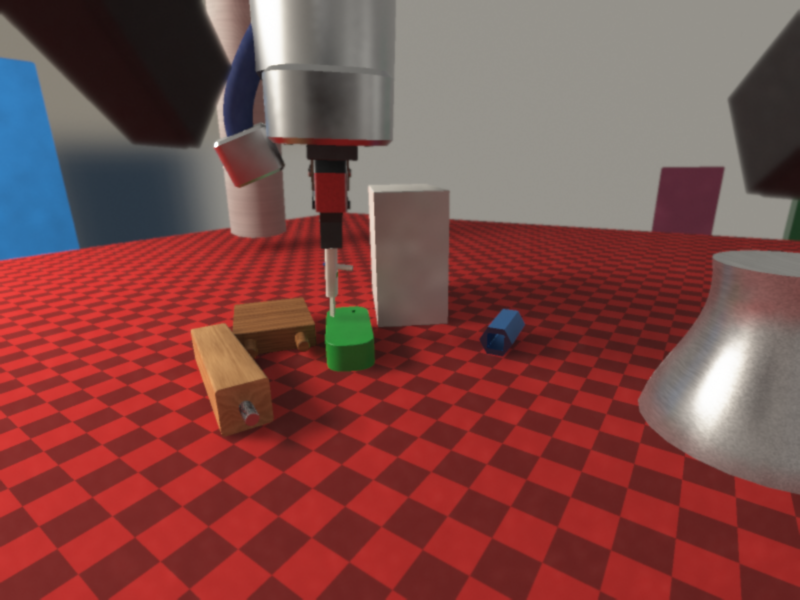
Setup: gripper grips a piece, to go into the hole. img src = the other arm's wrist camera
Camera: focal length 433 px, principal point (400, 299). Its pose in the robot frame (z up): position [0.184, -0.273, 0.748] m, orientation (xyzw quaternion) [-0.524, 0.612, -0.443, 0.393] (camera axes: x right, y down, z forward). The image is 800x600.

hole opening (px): (353, 311)
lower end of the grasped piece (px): (332, 314)
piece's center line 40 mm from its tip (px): (331, 254)
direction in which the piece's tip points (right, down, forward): [-0.05, 0.89, 0.45]
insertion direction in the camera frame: [0.02, 0.95, 0.30]
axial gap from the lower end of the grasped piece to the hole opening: 2.2 mm
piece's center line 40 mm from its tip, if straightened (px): (328, 251)
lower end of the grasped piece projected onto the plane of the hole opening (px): (332, 318)
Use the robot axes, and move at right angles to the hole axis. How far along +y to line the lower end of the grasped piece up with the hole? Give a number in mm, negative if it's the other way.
-13.5
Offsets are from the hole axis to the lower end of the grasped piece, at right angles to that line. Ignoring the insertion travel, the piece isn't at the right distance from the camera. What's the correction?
Move it farther from the camera.
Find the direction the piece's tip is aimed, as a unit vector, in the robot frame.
[0.17, 0.05, -0.99]
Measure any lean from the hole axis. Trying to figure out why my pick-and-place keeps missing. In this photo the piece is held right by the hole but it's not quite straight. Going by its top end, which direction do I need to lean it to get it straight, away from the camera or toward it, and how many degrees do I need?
Away from the camera, 10°
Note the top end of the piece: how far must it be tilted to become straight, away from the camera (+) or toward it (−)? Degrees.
10°
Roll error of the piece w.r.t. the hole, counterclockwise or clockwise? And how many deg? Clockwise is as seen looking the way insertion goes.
Can't tell exactly from this view: somewhere between 22° clockwise and 34° counterclockwise. I'd look again from closer, or from another side.
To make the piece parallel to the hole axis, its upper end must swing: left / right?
left
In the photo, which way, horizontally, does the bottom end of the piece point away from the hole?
Left
